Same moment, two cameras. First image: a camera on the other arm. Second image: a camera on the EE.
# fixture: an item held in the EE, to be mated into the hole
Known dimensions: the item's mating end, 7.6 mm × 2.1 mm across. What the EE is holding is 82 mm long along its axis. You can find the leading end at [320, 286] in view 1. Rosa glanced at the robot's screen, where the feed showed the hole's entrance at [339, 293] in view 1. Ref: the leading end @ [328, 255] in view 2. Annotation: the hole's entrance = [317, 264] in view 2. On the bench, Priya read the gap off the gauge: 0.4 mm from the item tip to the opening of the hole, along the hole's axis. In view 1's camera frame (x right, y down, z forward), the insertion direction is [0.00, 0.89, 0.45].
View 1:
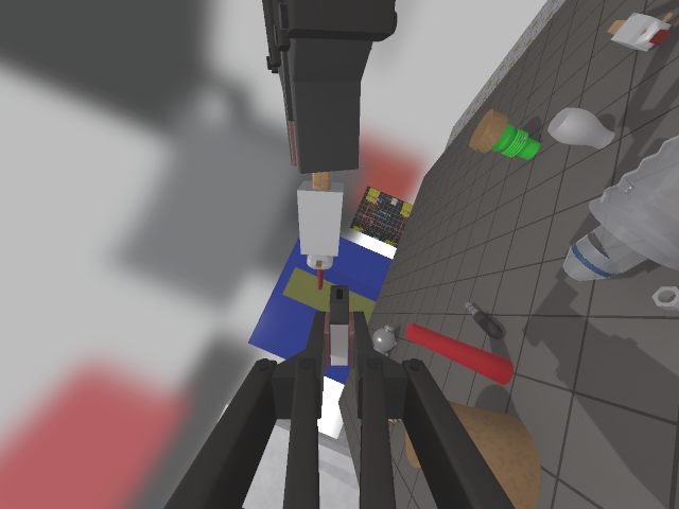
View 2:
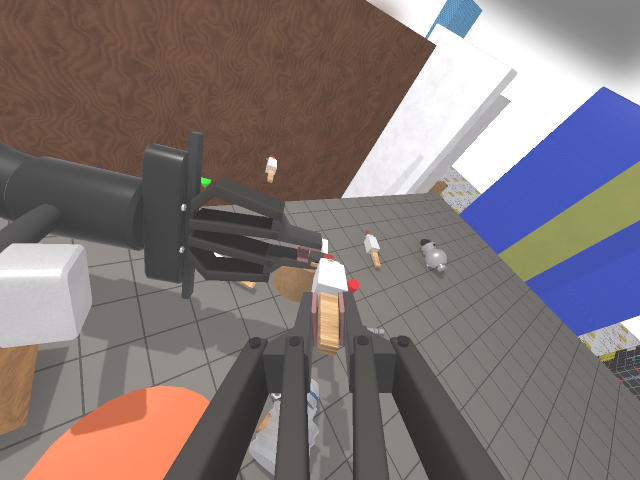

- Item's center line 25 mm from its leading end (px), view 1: [321, 238]
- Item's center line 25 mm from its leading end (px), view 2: [328, 275]
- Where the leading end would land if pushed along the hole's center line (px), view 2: [328, 255]
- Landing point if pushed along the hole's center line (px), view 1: [320, 286]
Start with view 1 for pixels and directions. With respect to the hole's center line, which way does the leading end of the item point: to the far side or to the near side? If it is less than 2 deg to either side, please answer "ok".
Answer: ok
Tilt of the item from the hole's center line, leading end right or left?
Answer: Left
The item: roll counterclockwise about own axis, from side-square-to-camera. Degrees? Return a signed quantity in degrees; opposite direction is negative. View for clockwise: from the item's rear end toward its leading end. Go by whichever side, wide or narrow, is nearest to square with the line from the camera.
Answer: -5
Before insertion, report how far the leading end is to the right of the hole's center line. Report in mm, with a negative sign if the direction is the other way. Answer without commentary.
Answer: -9.0
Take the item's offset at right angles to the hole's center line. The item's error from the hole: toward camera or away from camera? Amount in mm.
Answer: Away from camera, 6.3 mm.
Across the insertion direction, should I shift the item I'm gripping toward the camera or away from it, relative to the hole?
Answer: I should shift it toward the camera.
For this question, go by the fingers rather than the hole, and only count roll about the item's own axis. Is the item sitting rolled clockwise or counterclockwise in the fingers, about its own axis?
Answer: Clockwise
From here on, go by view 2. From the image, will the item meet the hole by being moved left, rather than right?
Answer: Yes
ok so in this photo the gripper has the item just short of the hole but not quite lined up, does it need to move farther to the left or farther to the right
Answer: farther to the left
